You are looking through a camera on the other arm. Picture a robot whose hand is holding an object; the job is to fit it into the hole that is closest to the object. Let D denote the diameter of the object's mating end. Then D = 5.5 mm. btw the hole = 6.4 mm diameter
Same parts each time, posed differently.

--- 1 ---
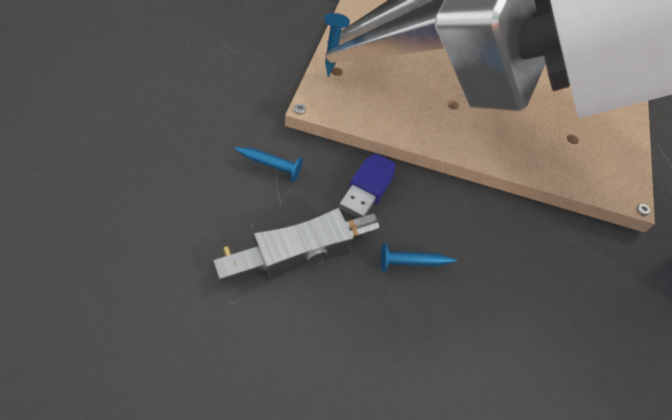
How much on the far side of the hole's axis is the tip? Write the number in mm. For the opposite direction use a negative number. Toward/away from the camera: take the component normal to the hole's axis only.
-5.5
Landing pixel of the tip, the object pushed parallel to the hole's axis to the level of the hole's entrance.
[327, 78]

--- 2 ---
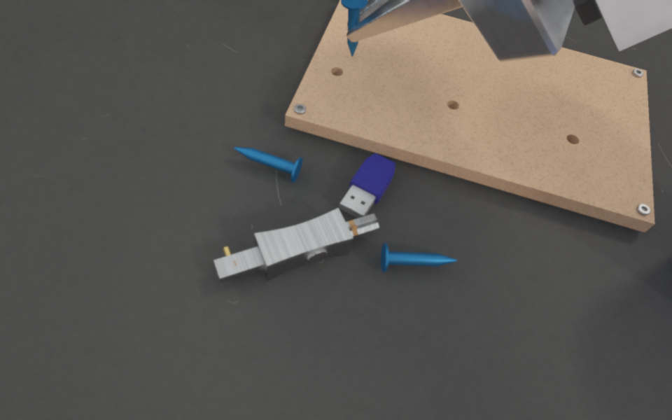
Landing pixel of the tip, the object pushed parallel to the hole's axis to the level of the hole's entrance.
[349, 72]

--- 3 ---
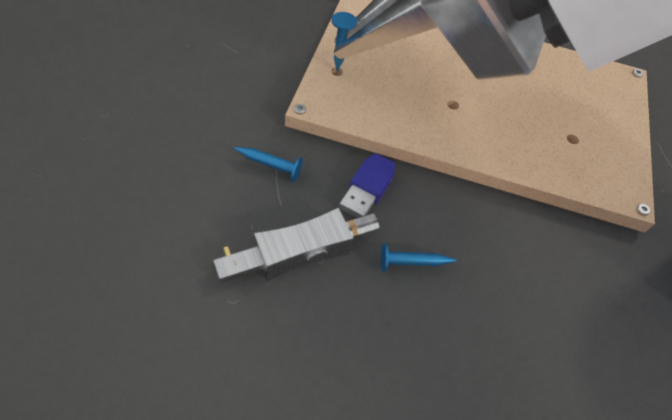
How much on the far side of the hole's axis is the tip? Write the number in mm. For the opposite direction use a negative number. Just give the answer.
0.0
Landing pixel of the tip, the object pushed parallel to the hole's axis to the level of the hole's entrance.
[337, 71]

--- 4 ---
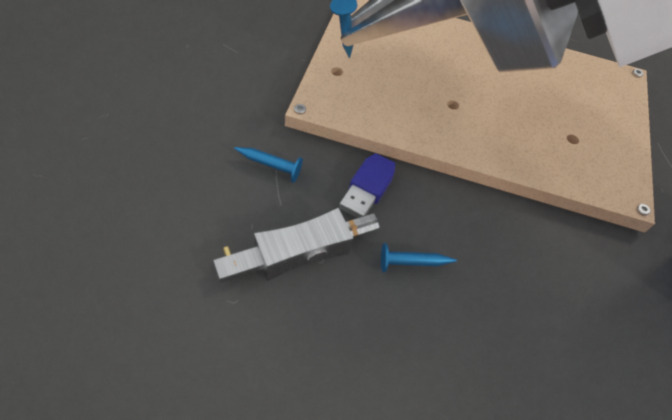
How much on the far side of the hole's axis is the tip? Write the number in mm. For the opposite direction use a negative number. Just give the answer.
-3.1
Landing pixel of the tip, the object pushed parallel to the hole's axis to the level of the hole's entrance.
[346, 77]

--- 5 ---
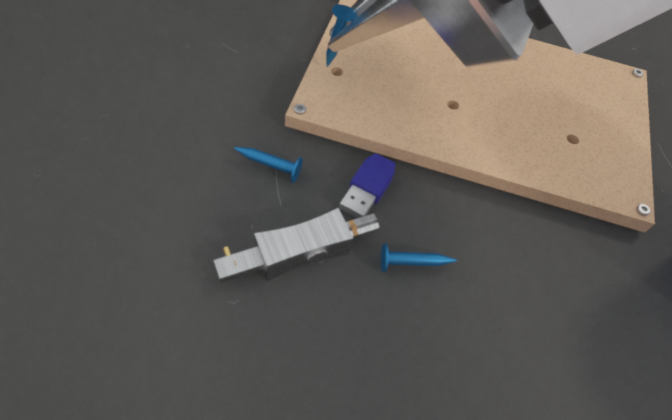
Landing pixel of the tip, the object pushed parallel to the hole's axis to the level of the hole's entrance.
[326, 70]

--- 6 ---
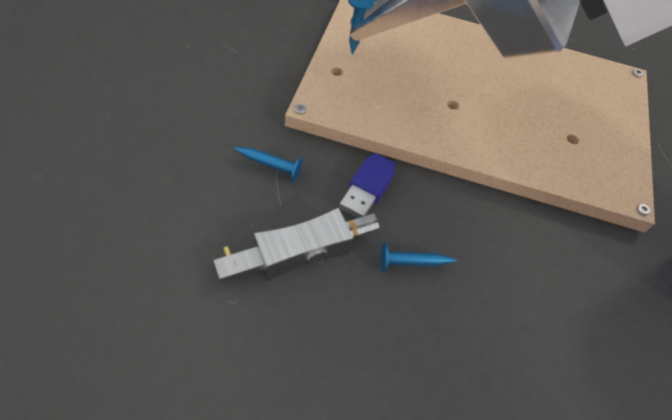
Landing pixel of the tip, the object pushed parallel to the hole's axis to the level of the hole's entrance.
[349, 72]
